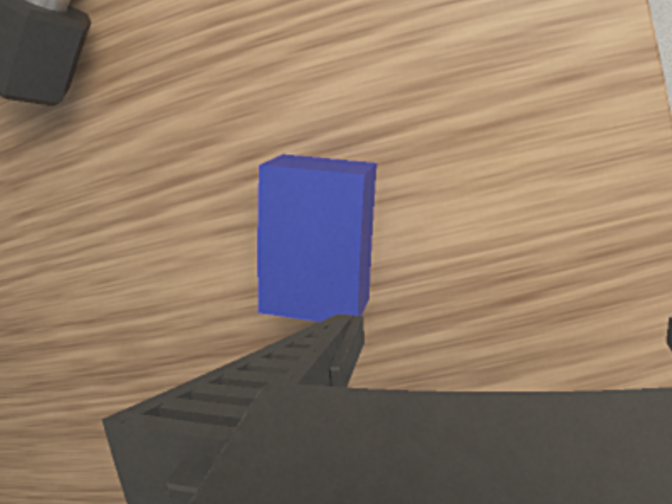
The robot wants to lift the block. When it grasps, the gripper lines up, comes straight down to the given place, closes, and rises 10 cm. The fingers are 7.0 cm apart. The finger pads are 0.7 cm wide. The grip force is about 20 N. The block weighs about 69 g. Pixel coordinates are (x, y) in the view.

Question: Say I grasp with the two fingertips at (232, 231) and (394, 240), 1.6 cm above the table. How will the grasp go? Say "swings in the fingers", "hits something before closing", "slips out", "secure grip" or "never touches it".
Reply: secure grip
